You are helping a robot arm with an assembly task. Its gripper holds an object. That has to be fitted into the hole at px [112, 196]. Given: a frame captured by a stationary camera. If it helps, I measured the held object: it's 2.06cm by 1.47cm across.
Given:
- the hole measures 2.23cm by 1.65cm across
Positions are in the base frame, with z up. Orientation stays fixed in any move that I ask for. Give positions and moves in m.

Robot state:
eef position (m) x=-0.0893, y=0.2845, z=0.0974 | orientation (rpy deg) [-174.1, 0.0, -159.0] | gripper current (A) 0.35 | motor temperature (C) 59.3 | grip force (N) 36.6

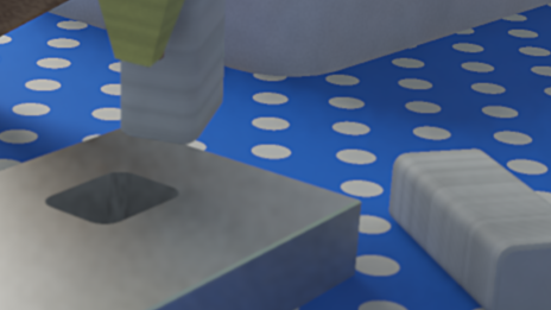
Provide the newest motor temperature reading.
59.3 C

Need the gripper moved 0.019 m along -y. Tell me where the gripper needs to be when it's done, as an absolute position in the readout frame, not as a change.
x=-0.0893, y=0.2655, z=0.0974

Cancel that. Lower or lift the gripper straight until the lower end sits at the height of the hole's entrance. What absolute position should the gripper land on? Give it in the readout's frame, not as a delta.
x=-0.0893, y=0.2845, z=0.0865
